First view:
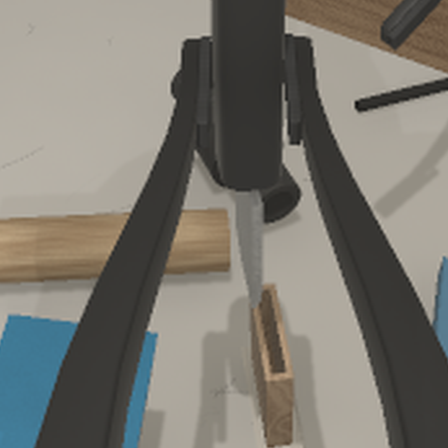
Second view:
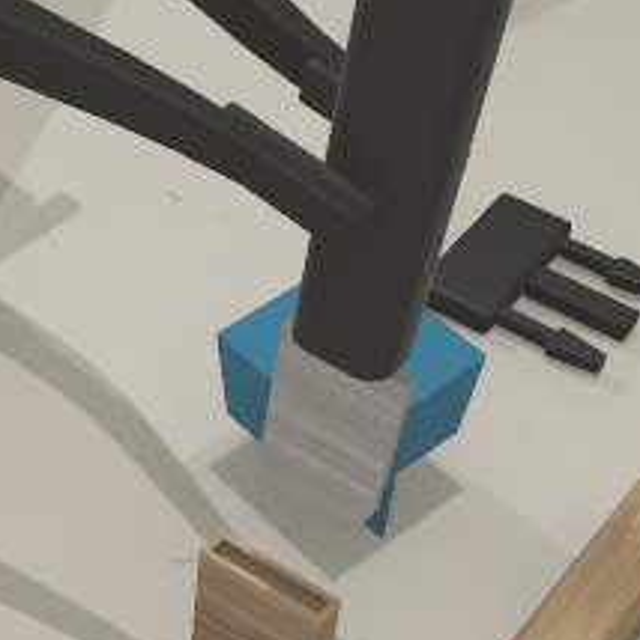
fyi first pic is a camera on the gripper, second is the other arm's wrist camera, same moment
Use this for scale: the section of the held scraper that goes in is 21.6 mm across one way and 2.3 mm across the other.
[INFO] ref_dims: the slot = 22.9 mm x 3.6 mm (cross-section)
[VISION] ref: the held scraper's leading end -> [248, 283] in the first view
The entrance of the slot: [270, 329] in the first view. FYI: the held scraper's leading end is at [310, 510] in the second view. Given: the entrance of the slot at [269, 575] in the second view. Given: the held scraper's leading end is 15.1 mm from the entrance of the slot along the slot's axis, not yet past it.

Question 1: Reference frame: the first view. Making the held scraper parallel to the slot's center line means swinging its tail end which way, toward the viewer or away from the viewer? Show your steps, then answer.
Tip at [248, 283]
50 mm back along its center line: [247, 125]
If it were straight, that would be at [245, 135]
The difference has a component of 10.3 px away from the viewer
At about 3.5 px/mm, that's 10.3 / 3.5 = 2.9 mm
Its tail end leans asin(2.9 / 50) = 3° that way, so its tip points toward the viewer
So: Toward
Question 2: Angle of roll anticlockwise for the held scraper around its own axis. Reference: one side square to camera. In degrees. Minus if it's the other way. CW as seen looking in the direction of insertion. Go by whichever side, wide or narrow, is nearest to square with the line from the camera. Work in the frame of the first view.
+10
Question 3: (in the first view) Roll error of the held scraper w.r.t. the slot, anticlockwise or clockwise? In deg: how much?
2° anticlockwise
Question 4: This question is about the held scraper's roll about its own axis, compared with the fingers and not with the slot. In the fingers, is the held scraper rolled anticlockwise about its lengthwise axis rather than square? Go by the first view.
Yes
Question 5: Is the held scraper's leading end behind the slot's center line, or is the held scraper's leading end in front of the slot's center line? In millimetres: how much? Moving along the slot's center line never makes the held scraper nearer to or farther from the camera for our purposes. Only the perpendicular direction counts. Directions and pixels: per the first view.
2.5 mm behind
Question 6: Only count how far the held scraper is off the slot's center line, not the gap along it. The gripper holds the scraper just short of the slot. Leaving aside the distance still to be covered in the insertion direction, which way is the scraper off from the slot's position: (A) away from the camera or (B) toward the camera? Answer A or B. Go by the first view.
A
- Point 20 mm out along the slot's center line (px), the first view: [270, 279]
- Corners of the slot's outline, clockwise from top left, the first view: [256, 290], [270, 288], [286, 372], [271, 374]
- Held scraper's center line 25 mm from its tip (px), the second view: [335, 408]
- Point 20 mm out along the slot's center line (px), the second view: [281, 498]
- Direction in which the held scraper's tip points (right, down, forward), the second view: [-0.09, 0.59, 0.80]
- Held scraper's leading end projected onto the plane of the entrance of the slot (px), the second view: [300, 568]
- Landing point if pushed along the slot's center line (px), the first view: [249, 320]
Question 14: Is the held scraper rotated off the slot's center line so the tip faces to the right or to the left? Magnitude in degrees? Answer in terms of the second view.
2° left
